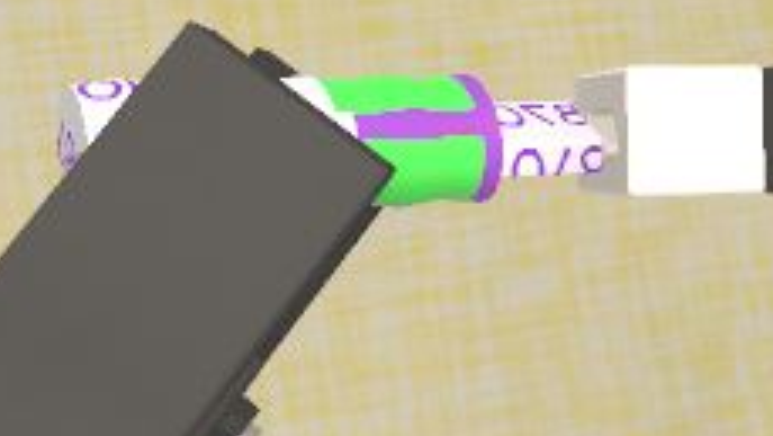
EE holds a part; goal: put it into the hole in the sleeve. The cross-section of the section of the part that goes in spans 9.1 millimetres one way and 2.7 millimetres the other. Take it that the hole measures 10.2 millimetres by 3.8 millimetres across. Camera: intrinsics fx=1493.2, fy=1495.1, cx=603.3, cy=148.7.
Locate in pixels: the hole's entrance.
(600,132)

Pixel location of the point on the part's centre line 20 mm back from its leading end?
(359,141)

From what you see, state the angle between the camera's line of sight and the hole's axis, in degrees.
74

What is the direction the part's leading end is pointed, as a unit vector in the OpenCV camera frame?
[0.86, -0.04, 0.51]

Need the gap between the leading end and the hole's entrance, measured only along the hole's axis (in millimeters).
1.5

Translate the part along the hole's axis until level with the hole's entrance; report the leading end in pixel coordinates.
(598,132)

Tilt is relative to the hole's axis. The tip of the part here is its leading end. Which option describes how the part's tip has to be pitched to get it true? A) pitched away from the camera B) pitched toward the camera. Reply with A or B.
B

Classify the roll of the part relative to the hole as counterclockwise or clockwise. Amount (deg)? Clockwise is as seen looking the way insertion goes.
29 degrees clockwise

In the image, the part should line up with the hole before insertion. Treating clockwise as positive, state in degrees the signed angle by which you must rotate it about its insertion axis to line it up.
-29°

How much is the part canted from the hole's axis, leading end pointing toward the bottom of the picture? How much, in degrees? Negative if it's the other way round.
-1

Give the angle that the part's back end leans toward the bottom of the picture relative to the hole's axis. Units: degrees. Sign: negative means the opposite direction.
+1
